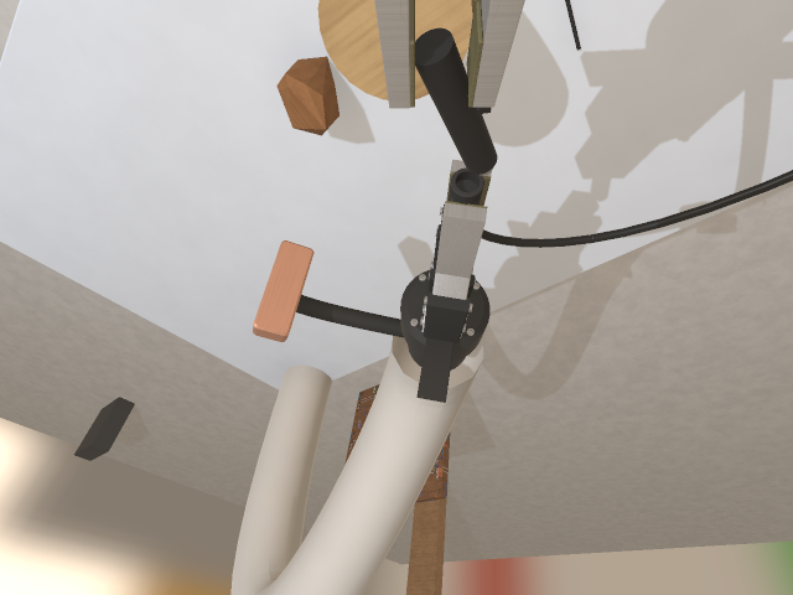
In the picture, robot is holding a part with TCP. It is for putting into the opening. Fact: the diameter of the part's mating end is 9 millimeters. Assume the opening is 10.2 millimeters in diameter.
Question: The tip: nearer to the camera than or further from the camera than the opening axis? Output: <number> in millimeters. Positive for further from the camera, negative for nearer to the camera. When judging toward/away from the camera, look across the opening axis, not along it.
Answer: +5.8

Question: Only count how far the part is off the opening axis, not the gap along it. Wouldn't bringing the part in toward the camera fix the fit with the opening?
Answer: Yes

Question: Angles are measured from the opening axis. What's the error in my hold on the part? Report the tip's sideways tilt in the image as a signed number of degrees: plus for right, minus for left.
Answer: 21°

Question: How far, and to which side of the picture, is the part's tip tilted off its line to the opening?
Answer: 21° to the right

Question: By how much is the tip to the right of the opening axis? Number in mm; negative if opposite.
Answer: +5.8

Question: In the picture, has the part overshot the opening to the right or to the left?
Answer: It has overshot to the right.
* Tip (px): [484, 168]
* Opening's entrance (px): [467, 181]
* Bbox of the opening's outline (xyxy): [455, 171, 479, 192]
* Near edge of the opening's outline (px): [465, 192]
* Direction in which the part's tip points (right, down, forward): [0.39, 0.31, 0.86]
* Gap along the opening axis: 3.2 mm
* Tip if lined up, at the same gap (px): [468, 177]
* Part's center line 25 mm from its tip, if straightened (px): [494, 129]
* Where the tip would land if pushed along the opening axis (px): [483, 172]
